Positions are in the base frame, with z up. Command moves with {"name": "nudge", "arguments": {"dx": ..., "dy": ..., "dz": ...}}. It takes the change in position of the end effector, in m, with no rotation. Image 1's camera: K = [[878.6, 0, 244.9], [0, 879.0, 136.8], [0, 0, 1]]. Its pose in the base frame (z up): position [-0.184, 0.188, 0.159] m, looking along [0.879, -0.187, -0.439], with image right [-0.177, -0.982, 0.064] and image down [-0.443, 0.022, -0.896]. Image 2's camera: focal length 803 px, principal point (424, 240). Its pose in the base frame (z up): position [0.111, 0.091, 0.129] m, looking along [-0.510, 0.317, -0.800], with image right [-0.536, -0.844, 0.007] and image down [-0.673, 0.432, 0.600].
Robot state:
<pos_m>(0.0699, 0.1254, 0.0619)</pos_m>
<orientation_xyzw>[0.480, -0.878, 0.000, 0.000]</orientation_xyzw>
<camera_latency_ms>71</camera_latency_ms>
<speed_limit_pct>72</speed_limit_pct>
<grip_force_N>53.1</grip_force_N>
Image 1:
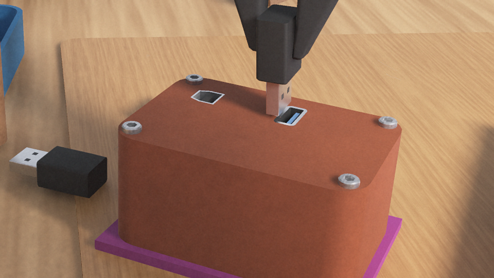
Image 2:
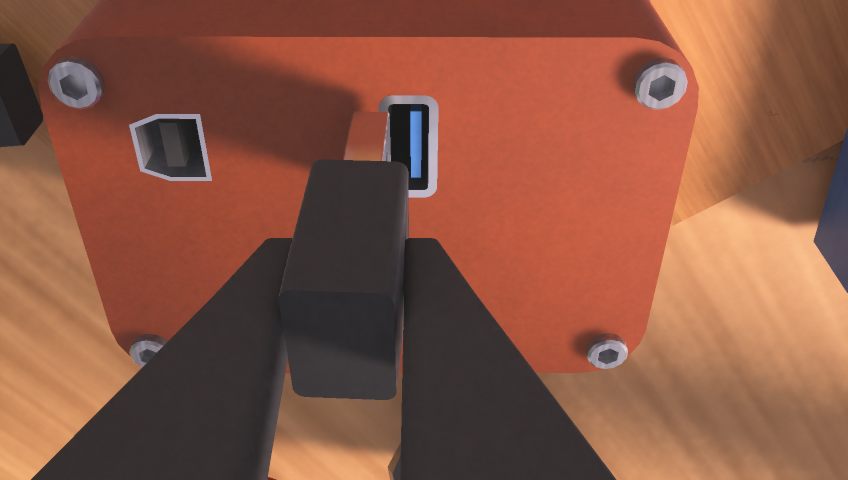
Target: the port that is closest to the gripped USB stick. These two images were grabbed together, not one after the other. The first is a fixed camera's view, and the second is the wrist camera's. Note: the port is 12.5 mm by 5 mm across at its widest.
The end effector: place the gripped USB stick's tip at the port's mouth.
{"name": "nudge", "arguments": {"dx": -0.0027, "dy": -0.0035, "dz": -0.0016}}
